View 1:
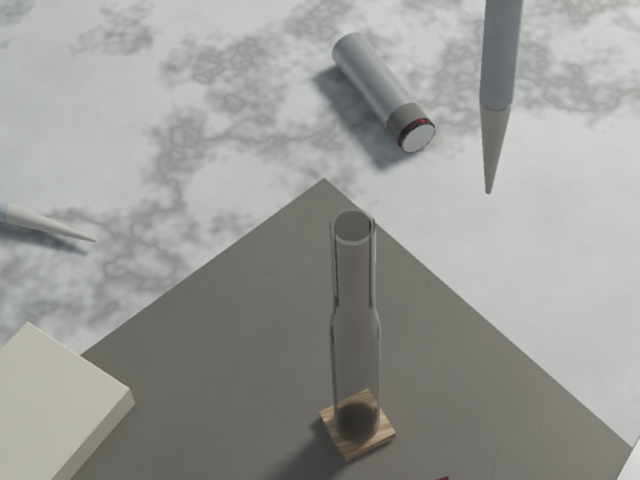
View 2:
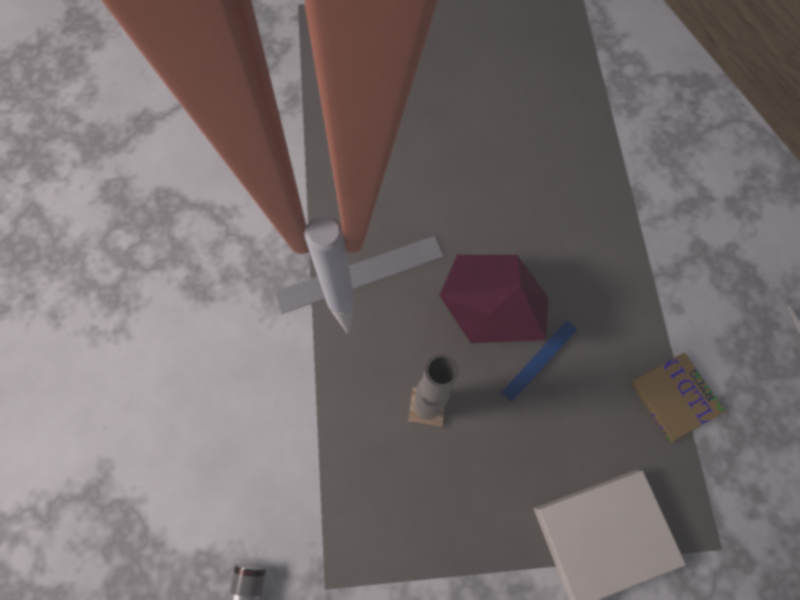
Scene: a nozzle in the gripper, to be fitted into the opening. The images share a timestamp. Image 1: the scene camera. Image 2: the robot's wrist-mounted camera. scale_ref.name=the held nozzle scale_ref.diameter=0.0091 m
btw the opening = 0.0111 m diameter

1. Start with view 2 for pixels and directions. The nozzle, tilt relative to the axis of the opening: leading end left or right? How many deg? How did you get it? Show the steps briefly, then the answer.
Leading end at (348, 331)
50 mm back along its center line: (339, 294)
If it were straight, that would be at (332, 293)
The difference has a component of 6.1 px right
At about 3.1 px/mm, that's 6.1 / 3.1 = 2.0 mm
Its back end leans asin(2.0 / 50) = 2° that way, so its leading end points left
=> Left, 2°
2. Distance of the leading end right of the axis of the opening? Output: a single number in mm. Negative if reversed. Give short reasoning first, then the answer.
Leading end at (348, 331), opening at (441, 370)
Gap along the axis ≈ 2.4 mm
Pushed straight in, it lands at (348, 332)
Its miss has a component of 93.1 px left
Scale that way ≈ 2.43 px/mm
Offset = 93.1 / 2.43 = 38.3 mm
=> -38.3
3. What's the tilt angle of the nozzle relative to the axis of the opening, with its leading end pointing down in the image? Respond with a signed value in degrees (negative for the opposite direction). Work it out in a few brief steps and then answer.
Leading end at (348, 331)
50 mm back along its center line: (339, 294)
If it were straight, that would be at (332, 293)
The difference has a component of 0.6 px down in the image
At about 2.95 px/mm, that's 0.6 / 2.95 = 0.2 mm
Its back end leans asin(0.2 / 50) = 0° that way
=> 0
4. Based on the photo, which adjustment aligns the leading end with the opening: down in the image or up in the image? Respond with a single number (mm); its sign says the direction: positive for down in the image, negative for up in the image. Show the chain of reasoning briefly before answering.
Leading end at (348, 331), opening at (441, 370)
Gap along the axis ≈ 2.4 mm
Pushed straight in, it lands at (348, 332)
Its miss has a component of 38.1 px up in the image
Scale that way ≈ 2.39 px/mm
Offset = 38.1 / 2.39 = 15.9 mm
=> 15.9
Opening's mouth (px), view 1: (352, 226)
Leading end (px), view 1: (488, 191)
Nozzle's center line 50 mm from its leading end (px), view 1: (497, 79)
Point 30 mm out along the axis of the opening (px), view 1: (351, 162)
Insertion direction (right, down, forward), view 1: [0.04, 0.56, 0.82]
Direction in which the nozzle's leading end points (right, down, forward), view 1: [0.07, 0.55, 0.83]
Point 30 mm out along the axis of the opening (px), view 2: (447, 355)
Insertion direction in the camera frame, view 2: [0.01, 0.30, 0.95]
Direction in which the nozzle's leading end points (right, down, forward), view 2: [-0.03, 0.30, 0.95]
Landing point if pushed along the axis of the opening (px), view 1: (487, 196)
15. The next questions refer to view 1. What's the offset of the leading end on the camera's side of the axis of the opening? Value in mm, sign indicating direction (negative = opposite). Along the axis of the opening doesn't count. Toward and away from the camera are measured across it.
-13.6
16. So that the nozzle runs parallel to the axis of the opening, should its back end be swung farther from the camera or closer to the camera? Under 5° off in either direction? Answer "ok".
ok
